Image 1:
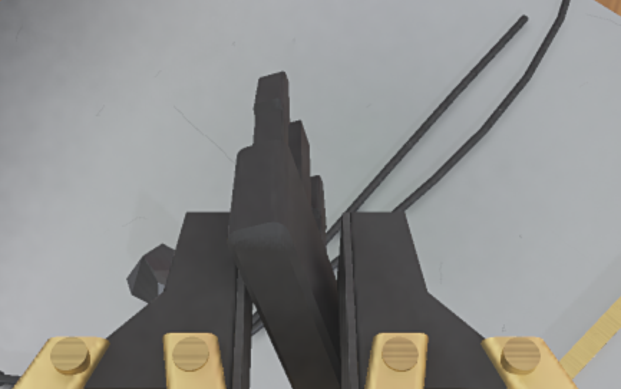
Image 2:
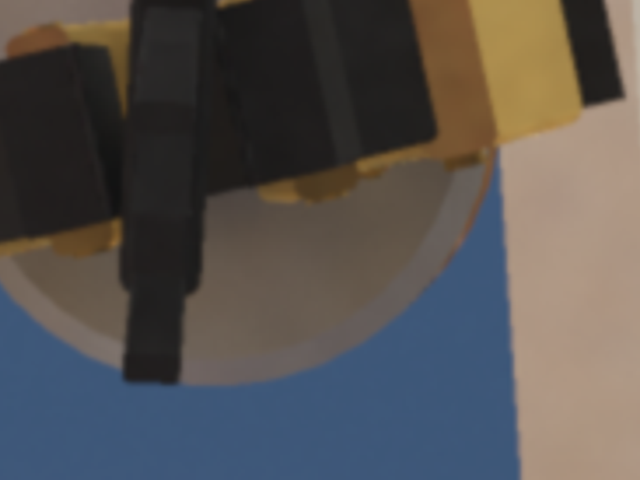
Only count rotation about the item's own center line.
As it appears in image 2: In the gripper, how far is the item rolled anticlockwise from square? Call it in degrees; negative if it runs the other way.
-16.8

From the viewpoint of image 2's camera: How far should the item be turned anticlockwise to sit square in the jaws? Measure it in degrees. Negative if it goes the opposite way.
16.8

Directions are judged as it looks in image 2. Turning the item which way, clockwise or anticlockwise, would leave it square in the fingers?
Anticlockwise
